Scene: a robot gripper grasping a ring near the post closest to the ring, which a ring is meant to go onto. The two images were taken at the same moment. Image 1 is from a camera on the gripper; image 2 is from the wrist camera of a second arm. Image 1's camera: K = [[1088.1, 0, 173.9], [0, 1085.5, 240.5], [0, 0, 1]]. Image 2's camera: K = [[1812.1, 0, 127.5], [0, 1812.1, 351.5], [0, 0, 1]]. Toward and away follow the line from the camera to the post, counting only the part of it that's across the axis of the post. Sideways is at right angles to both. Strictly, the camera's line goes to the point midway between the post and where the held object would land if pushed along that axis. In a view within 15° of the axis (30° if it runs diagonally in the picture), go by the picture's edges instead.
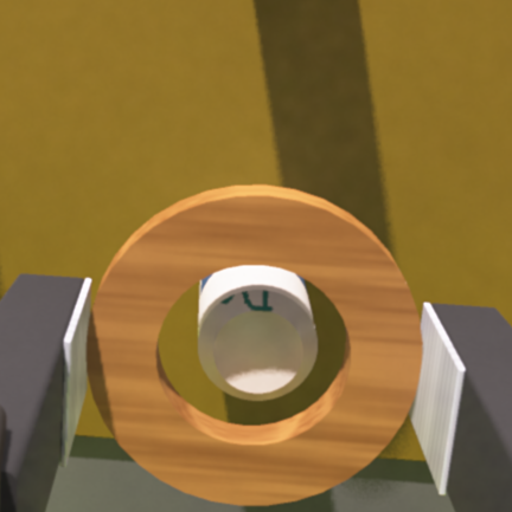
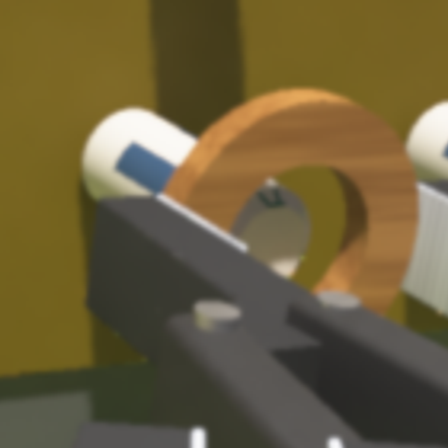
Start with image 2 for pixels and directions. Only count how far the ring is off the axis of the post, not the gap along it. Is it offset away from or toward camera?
Toward
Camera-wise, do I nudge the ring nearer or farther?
farther
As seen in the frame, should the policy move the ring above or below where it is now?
Below
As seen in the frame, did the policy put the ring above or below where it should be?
Above
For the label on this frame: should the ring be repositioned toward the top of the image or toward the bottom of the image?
Bottom
